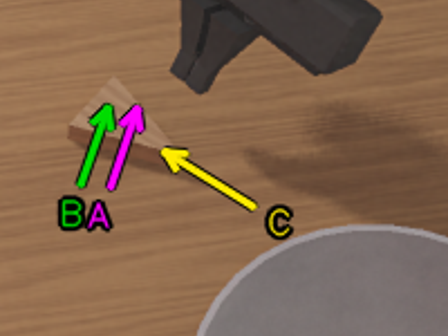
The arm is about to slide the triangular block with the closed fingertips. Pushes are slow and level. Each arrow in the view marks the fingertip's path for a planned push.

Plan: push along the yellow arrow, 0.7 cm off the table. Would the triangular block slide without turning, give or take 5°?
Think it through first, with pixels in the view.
The push goes from (253, 206) to (165, 152).
In the view, it goes mostly left.
The center of mass is at (120, 125).
The push's line passes through the center of mass.
Pushing left, through the center of mass, slides it with almost no turn.
Answer: Yes
